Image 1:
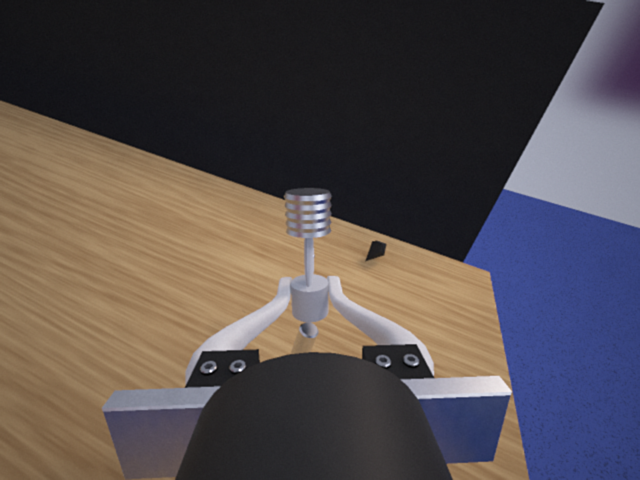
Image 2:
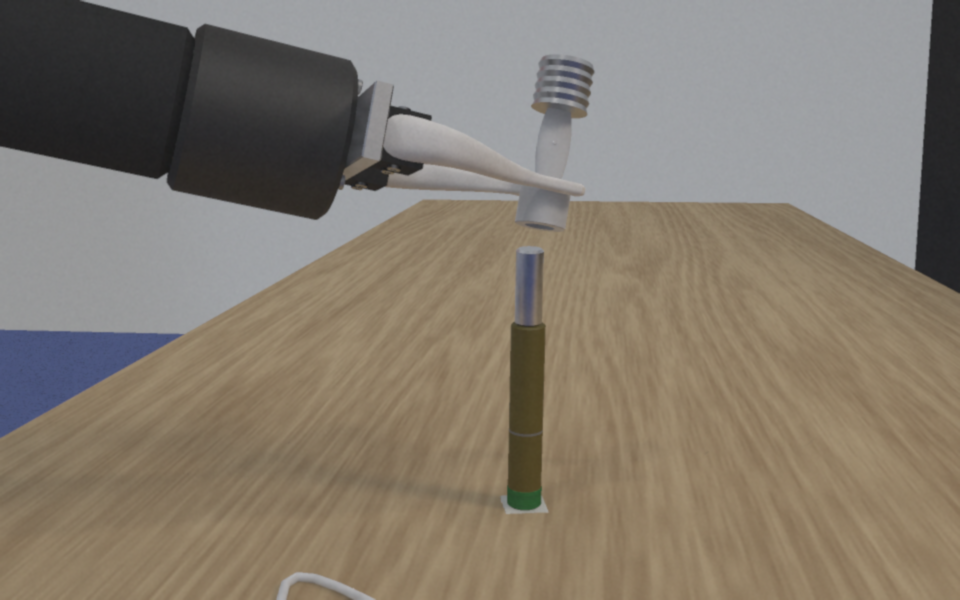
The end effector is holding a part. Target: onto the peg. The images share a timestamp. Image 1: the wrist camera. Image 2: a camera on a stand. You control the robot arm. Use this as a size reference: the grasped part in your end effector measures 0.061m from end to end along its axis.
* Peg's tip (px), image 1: (309, 328)
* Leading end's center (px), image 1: (310, 312)
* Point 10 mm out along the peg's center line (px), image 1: (314, 315)
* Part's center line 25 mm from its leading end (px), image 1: (309, 266)
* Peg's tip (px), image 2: (530, 248)
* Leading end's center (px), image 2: (539, 226)
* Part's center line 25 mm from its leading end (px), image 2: (551, 158)
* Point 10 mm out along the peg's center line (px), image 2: (530, 221)
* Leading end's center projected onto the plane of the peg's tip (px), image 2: (539, 247)
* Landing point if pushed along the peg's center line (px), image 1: (306, 322)

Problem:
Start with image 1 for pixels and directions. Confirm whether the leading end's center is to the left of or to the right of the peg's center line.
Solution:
Left

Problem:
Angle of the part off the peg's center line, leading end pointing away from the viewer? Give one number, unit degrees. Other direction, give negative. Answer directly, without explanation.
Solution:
-10

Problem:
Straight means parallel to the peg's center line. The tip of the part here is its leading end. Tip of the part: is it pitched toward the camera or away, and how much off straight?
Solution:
Toward, 10°

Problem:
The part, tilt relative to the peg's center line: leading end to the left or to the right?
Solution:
Right

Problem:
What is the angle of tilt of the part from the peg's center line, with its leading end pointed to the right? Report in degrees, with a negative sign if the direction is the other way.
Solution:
18

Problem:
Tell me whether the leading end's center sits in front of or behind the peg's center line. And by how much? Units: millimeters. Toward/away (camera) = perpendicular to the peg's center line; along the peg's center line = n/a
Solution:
Behind, 3.5 mm

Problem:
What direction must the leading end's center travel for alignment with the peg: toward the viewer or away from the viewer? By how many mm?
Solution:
Toward, 3.5 mm

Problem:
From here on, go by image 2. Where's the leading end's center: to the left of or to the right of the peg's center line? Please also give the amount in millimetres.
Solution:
Right, 3.3 mm

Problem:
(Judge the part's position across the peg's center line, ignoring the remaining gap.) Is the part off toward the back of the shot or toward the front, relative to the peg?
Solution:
Toward the back

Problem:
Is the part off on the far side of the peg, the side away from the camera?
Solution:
Yes
